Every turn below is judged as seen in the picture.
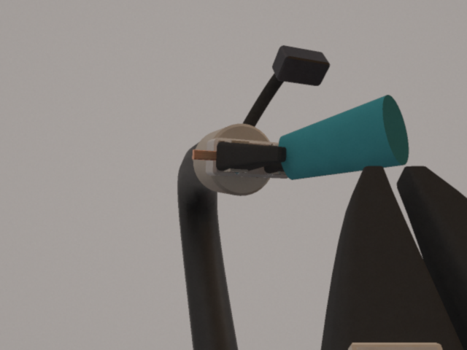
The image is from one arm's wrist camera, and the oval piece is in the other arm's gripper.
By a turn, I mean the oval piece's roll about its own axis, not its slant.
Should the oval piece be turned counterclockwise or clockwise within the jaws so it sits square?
clockwise
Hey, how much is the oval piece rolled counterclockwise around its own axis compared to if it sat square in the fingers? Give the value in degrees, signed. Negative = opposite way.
15
